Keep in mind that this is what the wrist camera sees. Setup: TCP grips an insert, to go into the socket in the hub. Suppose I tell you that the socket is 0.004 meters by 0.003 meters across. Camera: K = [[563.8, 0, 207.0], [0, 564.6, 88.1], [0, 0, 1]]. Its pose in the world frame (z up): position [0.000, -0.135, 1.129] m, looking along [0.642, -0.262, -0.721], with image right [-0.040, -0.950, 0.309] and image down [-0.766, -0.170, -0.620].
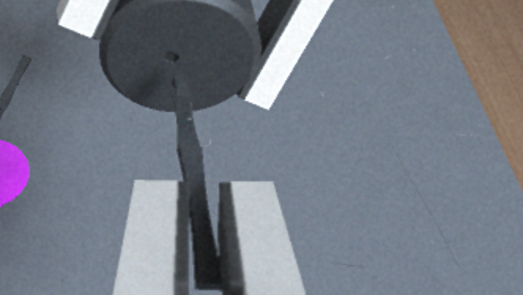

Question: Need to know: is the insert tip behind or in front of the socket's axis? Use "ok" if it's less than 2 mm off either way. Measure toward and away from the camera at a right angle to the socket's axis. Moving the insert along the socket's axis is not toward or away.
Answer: ok
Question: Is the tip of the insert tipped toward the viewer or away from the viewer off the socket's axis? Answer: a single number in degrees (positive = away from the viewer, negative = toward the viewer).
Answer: -1
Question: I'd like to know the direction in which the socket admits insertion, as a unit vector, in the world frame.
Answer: [0.99, 0.00, -0.12]
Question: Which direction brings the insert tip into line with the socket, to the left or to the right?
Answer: Left
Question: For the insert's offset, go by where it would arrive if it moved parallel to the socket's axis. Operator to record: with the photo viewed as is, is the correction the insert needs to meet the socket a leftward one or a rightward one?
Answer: Leftward
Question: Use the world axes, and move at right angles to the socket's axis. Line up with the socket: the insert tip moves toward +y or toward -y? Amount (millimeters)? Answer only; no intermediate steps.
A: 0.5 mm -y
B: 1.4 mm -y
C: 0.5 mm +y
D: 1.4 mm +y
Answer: D
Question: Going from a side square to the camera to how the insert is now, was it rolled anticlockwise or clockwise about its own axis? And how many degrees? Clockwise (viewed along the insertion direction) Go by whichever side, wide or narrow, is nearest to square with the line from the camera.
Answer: Can't tell exactly from this view: probably between 42° clockwise and 4° clockwise. A closer look or another angle would help.
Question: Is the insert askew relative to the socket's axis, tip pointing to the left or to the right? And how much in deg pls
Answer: 4° left
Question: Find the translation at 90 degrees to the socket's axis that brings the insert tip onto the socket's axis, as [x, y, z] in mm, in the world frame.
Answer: [-0.1, 1.4, -1.1]
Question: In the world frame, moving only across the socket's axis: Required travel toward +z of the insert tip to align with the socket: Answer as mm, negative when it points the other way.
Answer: -1.1
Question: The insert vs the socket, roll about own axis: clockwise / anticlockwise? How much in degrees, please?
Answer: Unclear from this view: somewhere between 6° clockwise and 32° anticlockwise. A closer look or another angle would help.
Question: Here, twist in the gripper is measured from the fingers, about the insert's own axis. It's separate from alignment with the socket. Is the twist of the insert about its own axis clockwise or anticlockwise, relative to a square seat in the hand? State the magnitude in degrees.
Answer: Can't tell exactly from this view: somewhere between 41° clockwise and 3° clockwise. A closer look or another angle would help.
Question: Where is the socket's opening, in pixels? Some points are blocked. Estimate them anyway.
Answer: (171, 57)
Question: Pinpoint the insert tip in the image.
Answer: (178, 76)
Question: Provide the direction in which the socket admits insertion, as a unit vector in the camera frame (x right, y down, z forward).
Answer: [-0.08, -0.69, 0.72]
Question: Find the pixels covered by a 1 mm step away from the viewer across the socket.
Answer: 2.8
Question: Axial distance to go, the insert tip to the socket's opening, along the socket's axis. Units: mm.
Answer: 8.4 mm
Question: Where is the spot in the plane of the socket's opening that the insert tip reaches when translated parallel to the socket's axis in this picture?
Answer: (177, 55)
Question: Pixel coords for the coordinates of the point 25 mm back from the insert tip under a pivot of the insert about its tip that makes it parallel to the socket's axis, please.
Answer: (182, 149)
